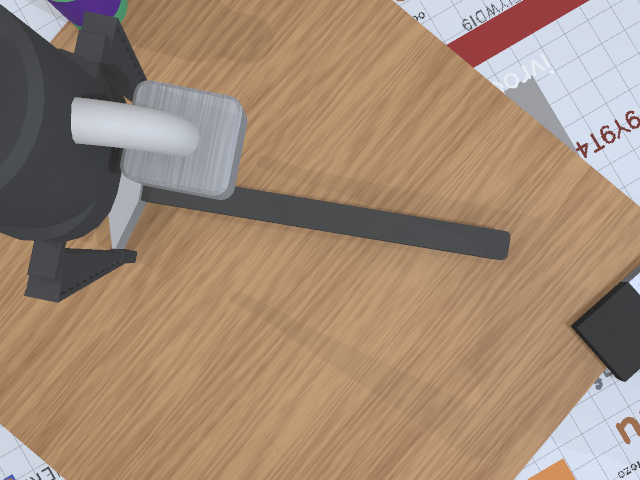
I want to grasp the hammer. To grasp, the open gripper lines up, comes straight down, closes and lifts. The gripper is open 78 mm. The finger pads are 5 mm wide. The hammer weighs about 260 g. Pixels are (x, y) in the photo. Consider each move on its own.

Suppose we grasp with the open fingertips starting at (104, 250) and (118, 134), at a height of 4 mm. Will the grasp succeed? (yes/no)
no

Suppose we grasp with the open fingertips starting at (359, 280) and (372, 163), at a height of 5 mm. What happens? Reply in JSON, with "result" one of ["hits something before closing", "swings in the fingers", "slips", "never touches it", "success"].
{"result": "swings in the fingers"}

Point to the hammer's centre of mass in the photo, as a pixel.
(162, 185)

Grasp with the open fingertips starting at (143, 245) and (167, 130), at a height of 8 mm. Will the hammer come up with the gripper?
Yes.

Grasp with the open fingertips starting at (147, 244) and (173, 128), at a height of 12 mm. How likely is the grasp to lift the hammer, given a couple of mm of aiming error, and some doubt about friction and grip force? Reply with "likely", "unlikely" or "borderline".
likely

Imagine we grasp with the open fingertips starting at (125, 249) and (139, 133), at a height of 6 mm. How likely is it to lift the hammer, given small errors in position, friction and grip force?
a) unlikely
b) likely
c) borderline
c
